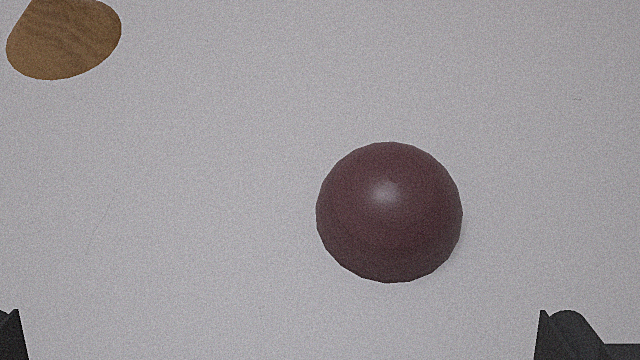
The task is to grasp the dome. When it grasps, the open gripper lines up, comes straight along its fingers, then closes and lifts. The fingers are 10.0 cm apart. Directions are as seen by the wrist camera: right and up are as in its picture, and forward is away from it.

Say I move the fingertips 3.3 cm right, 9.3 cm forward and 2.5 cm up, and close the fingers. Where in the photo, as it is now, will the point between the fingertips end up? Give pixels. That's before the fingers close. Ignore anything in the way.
(389, 195)

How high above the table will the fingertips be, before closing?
1.2 cm

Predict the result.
It's held firmly, and lifts cleanly.

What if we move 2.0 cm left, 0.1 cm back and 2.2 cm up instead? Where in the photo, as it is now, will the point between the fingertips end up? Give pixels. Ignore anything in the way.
(173, 228)

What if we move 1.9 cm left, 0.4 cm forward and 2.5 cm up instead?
(187, 209)
